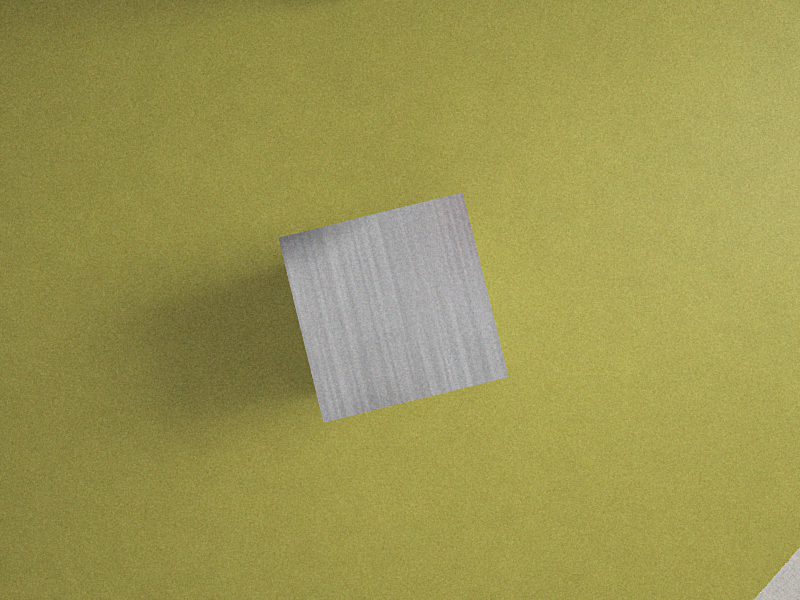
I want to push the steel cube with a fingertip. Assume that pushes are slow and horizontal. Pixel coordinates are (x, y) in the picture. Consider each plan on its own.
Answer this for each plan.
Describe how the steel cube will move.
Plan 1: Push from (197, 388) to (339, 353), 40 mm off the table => It slides, and turns counterclockwise by about 10° (seen from above).
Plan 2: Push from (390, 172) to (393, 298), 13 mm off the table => It slides along with almost no turn.
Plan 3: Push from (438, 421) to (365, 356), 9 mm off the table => It slides, and turns clockwise by about 25° (seen from above).
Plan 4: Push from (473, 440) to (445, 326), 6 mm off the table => It slides, and turns counterclockwise by about 30° (seen from above).
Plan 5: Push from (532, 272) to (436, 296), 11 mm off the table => It slides along with almost no turn.
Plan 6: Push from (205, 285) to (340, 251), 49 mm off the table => It slides, and turns clockwise by about 25° (seen from above).
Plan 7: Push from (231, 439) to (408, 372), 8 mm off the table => It slides, and turns counterclockwise by about 40° (seen from above).
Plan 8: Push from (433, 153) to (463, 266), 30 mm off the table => It slides, and turns clockwise by about 30° (seen from above).
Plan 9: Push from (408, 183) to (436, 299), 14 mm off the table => It slides, and turns clockwise by about 35° (seen from above).
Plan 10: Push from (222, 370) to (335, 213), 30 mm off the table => It slides, and turns clockwise by about 30° (seen from above).
